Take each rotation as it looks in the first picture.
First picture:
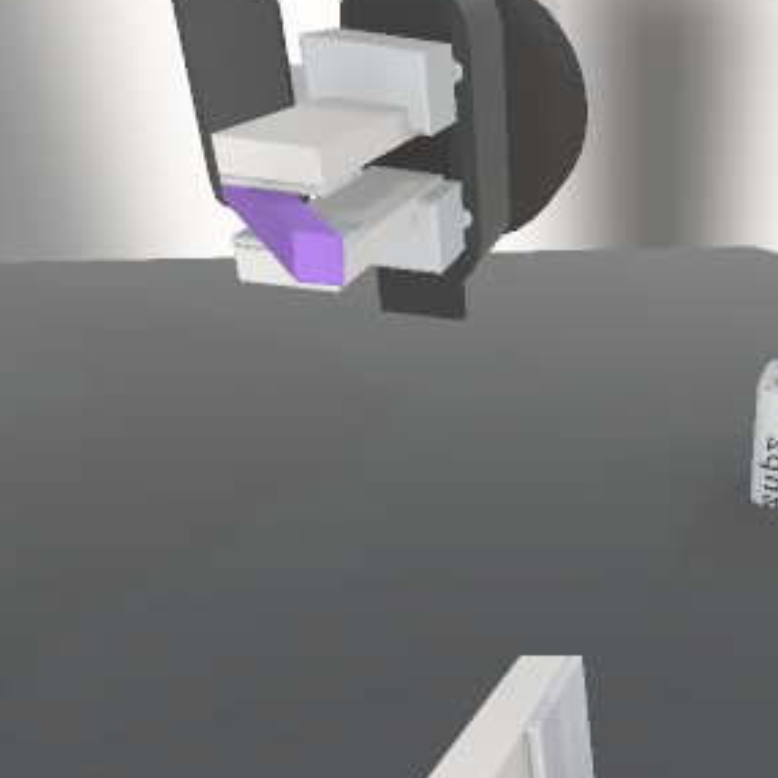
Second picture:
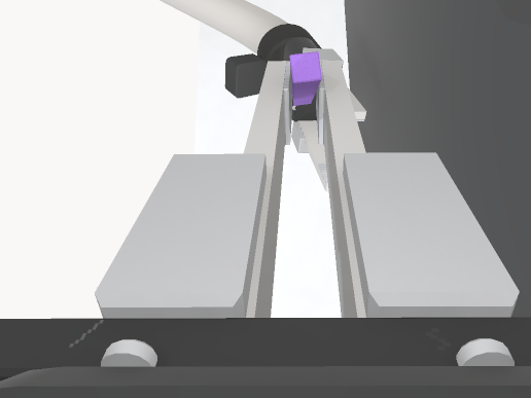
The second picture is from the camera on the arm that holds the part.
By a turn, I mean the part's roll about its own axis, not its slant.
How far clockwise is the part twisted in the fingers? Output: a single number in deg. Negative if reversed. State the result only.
7
